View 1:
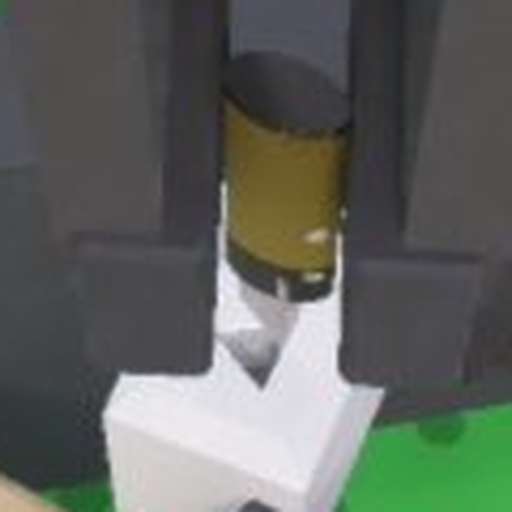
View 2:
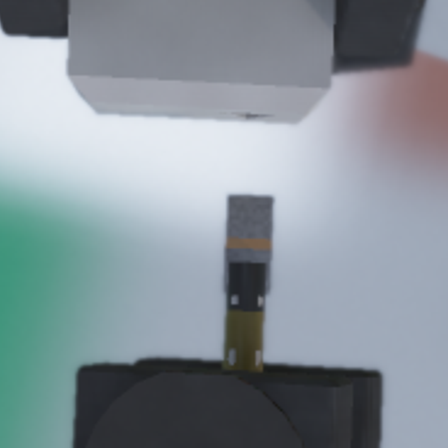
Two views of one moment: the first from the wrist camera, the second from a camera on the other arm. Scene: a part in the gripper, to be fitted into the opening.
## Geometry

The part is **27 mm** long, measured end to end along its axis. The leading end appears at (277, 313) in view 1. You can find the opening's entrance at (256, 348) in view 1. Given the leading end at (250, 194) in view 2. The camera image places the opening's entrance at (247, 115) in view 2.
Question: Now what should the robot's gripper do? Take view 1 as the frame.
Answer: Move the part 1.3 mm to the left and 1.0 mm away from the viewer. Then guide it straight in.
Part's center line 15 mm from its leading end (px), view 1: (282, 201)
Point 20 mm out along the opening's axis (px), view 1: (259, 206)
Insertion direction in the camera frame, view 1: [-0.10, 0.29, 0.95]
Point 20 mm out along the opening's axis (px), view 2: (238, 323)
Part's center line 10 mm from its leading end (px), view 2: (245, 300)
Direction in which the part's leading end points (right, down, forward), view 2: [0.04, -1.00, 0.08]
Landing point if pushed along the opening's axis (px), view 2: (253, 114)
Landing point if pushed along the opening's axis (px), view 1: (275, 363)
